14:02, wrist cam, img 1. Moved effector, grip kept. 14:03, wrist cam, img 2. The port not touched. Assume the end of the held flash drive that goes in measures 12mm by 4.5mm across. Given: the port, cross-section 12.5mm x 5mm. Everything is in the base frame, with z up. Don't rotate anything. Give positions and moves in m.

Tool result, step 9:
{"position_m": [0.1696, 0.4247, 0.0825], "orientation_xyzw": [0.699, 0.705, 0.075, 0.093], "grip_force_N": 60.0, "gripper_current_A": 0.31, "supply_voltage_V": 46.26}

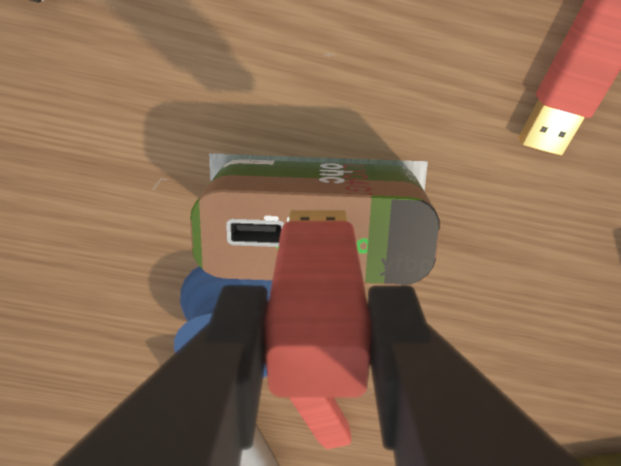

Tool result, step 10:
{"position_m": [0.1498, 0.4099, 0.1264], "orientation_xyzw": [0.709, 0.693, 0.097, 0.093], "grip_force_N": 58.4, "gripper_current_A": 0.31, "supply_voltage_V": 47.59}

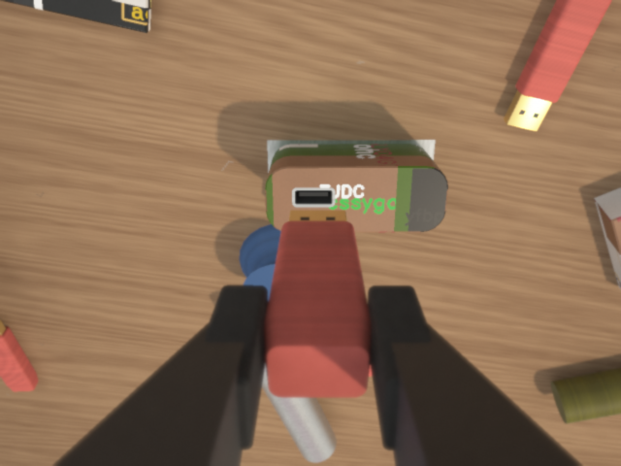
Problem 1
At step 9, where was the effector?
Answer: [0.1696, 0.4247, 0.0825]

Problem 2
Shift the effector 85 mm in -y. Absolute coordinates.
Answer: [0.1498, 0.3249, 0.1264]
